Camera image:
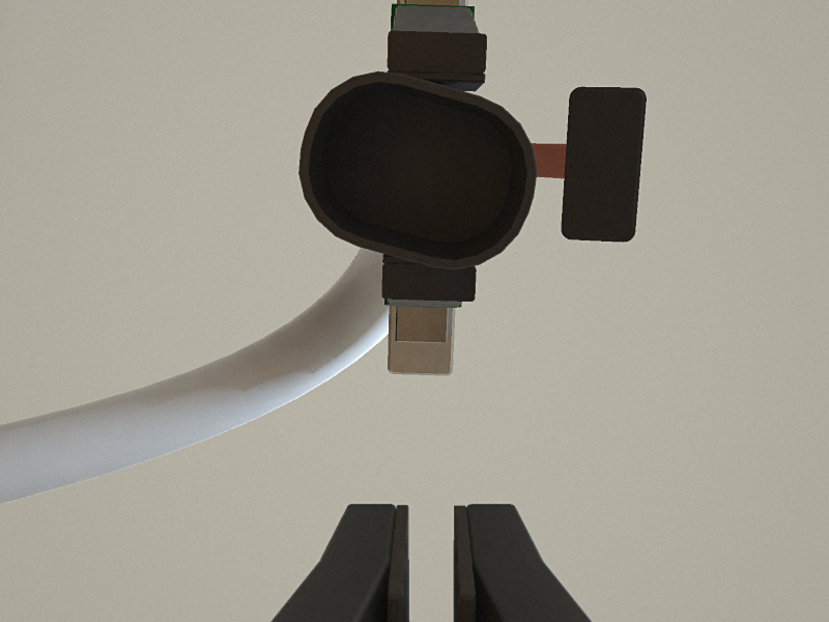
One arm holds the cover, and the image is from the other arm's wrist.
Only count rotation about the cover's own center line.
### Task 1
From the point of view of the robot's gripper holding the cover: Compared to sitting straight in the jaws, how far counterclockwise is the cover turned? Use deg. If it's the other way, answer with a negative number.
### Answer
+14
